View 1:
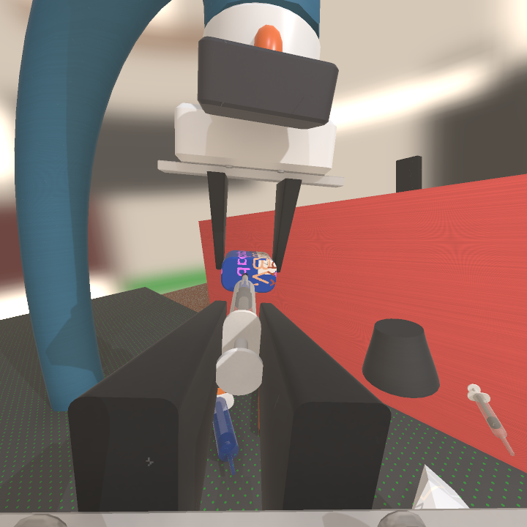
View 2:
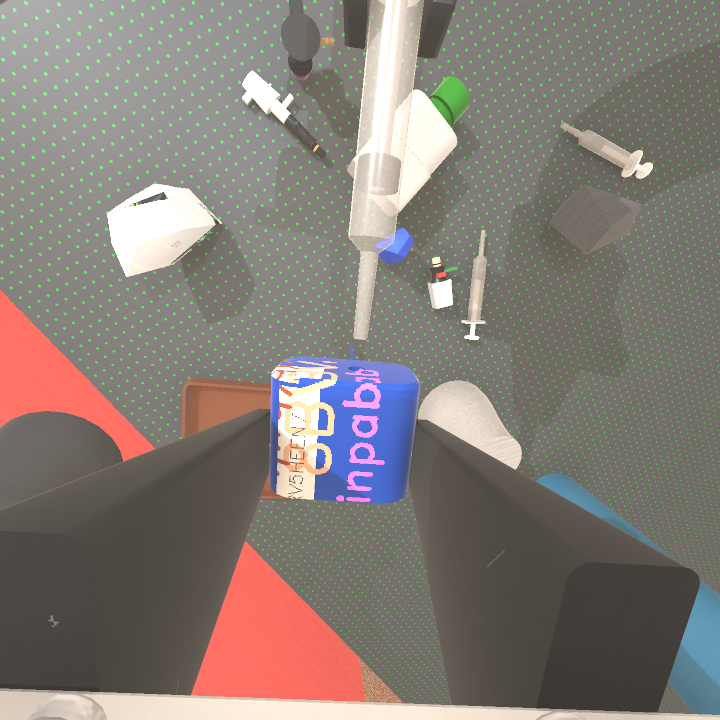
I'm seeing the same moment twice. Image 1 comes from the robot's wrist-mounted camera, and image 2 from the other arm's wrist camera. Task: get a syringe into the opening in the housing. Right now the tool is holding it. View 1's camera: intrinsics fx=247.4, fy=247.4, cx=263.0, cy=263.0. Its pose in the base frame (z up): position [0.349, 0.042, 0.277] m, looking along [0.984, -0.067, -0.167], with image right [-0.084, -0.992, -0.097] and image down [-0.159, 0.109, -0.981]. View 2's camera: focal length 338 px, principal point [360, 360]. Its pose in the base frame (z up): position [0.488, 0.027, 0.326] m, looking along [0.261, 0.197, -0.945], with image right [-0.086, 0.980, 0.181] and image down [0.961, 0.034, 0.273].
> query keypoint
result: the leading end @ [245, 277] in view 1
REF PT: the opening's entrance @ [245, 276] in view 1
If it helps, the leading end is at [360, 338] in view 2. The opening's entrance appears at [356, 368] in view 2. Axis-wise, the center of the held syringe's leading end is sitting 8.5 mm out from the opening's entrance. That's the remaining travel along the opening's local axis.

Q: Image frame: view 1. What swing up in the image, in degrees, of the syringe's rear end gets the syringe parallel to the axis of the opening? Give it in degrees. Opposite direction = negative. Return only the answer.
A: +1
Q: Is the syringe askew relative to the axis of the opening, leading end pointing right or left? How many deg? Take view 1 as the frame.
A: 2 degrees right
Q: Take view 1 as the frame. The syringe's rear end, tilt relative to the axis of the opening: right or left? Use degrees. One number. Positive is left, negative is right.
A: +2
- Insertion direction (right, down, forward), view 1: [-0.09, -0.20, 0.98]
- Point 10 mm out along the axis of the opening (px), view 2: [359, 331]
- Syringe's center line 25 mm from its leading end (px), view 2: [371, 236]
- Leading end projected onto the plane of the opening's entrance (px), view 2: [357, 370]
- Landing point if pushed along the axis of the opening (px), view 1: [245, 274]
